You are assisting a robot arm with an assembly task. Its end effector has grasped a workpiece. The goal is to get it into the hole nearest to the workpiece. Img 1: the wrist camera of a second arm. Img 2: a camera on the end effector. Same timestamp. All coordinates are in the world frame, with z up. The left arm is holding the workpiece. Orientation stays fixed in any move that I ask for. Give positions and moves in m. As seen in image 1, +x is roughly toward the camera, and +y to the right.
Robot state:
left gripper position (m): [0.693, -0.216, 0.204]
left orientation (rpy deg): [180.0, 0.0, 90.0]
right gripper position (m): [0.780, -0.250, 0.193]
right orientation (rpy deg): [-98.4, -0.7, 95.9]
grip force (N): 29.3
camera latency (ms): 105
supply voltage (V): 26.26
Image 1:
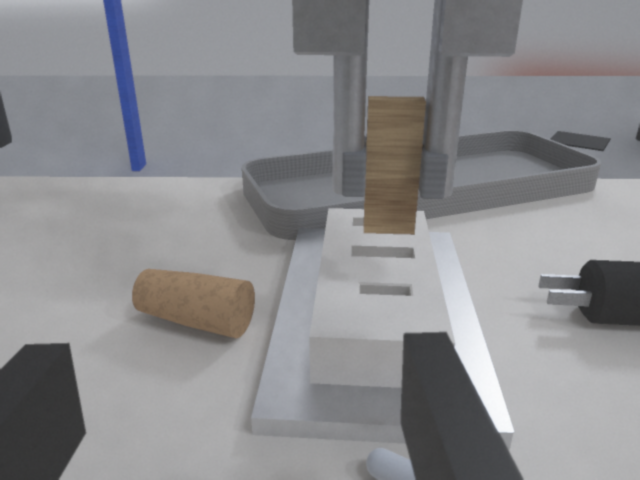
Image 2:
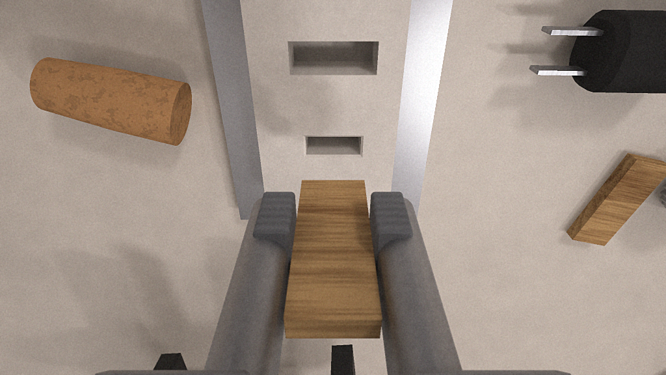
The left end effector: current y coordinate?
-0.216
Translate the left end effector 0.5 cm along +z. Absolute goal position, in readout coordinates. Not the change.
[0.693, -0.216, 0.209]
